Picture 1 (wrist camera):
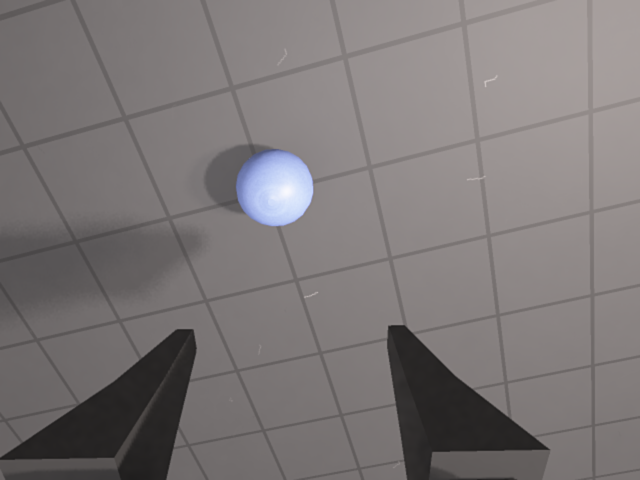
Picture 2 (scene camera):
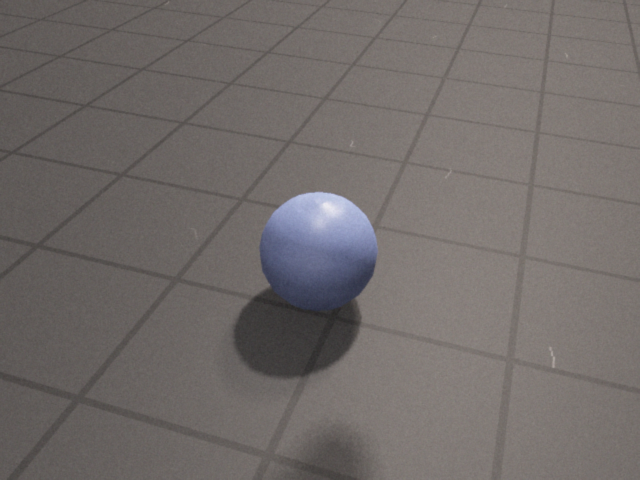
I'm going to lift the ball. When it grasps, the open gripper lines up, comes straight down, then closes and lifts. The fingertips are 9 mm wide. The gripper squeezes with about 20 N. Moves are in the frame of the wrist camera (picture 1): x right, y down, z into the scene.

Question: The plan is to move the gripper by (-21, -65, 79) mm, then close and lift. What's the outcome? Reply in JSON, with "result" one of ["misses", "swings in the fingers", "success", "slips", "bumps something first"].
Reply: {"result": "success"}

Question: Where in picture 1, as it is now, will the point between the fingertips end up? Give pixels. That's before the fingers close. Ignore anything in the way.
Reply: (258, 170)

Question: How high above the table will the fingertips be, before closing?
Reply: 11 mm
